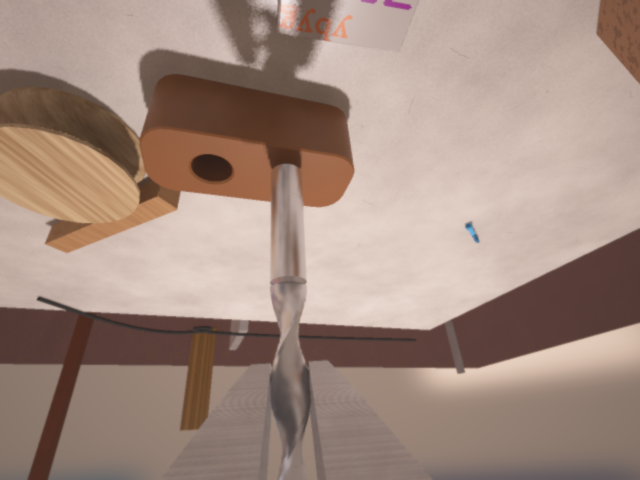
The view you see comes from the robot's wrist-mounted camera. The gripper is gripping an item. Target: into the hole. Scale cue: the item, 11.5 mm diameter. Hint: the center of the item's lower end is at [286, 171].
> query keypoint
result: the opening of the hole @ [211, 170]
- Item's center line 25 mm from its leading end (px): [287, 230]
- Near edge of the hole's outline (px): [210, 155]
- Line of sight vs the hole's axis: 49°
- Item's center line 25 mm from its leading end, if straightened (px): [286, 228]
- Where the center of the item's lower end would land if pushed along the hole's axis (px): [286, 166]
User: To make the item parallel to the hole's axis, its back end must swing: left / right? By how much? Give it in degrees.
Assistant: 1° left
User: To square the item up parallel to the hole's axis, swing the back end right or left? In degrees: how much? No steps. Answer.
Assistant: 1° left
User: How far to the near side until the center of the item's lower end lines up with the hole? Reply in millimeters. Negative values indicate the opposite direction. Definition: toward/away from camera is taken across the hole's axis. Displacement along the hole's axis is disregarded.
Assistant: -6.0
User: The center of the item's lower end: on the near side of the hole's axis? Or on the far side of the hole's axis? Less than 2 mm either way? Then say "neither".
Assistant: Near side
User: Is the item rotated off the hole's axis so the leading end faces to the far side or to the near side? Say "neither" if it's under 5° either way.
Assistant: neither
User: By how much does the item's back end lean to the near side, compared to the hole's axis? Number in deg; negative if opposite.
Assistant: -3
